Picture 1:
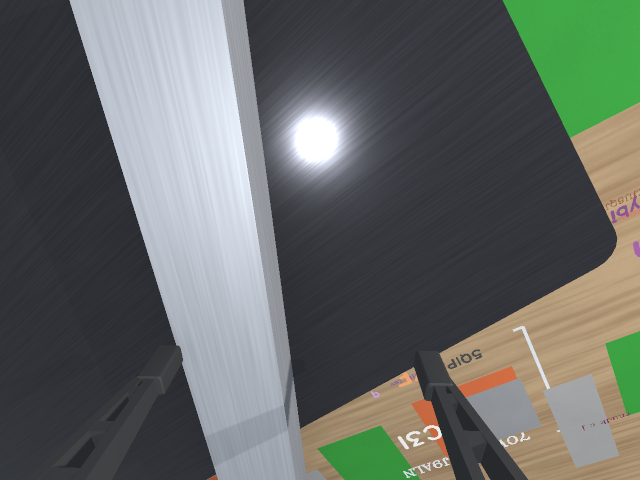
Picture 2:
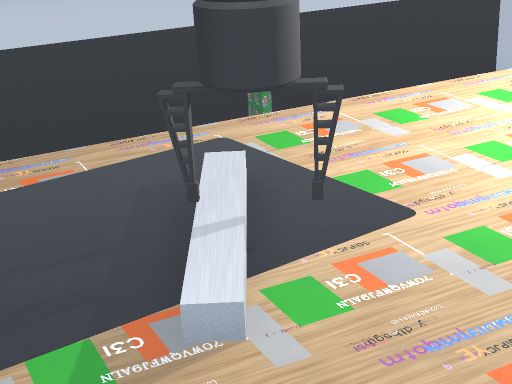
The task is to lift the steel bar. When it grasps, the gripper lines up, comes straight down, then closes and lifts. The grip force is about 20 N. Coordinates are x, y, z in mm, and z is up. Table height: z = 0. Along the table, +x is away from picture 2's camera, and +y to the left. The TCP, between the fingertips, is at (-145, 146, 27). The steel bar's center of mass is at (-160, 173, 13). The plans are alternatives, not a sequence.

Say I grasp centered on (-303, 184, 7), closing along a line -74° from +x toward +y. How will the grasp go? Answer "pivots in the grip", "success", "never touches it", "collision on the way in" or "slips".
slips

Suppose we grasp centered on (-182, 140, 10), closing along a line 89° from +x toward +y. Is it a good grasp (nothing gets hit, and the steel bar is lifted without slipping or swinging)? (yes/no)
no
